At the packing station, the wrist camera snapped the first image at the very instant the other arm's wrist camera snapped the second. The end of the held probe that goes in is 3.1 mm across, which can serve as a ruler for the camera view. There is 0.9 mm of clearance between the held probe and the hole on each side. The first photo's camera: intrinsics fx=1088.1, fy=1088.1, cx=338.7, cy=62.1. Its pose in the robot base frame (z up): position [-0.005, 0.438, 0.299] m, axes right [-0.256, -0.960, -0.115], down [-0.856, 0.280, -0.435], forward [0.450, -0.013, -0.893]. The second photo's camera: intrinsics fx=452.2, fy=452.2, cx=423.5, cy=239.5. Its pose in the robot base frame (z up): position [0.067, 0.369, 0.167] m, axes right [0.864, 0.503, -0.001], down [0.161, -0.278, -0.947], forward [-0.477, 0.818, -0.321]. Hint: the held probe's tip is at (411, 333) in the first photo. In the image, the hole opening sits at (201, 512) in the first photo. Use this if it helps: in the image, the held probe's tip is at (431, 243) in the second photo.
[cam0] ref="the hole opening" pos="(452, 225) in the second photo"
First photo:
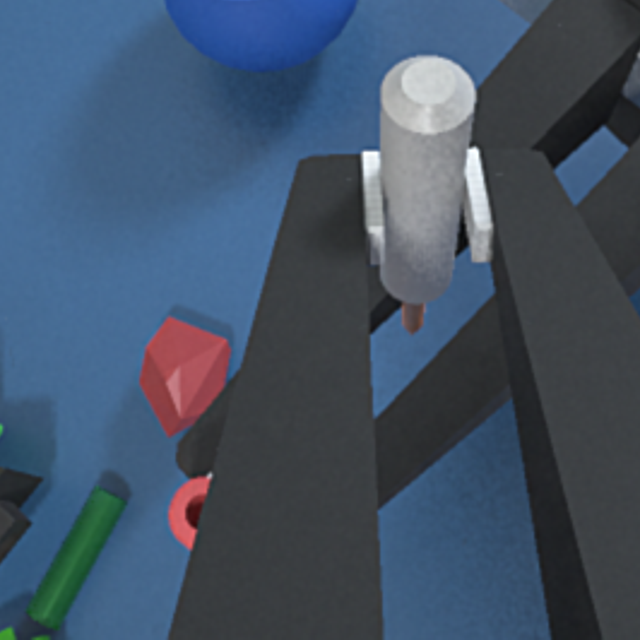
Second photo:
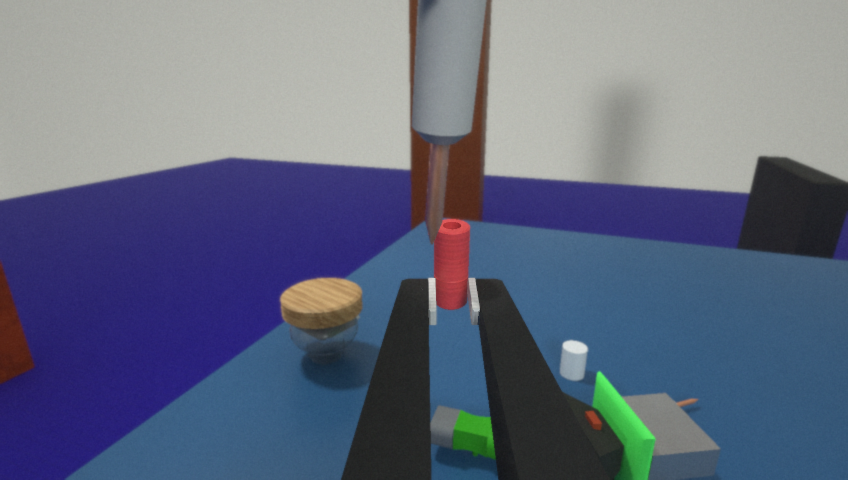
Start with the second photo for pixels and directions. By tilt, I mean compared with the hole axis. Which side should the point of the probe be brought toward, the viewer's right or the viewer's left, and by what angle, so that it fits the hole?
The viewer's right, 4°
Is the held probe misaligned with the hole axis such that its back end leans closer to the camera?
Yes
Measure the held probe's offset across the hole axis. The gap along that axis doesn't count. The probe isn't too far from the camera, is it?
No, it isn't.
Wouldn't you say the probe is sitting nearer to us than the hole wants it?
Yes
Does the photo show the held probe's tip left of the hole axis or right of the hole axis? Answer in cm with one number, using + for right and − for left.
-0.4
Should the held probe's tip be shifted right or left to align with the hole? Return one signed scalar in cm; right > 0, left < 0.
0.4
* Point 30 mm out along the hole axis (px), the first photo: (168, 474)
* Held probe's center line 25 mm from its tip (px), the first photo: (416, 256)
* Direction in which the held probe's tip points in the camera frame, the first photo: [0.03, 0.59, 0.81]
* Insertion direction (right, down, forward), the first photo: [0.03, 0.51, 0.86]
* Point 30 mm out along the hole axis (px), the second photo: (454, 110)
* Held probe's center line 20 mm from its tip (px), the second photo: (440, 134)
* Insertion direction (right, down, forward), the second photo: [0.01, 0.90, 0.43]
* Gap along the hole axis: 1.3 cm
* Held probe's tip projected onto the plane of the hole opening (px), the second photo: (431, 304)
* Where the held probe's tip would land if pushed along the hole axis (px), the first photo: (409, 358)
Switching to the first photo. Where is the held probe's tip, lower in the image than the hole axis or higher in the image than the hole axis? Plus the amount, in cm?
2.2 cm higher
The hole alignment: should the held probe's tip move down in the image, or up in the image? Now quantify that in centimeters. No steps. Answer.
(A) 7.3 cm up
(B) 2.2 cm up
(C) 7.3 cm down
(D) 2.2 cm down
D
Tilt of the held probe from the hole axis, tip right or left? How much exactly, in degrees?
0°
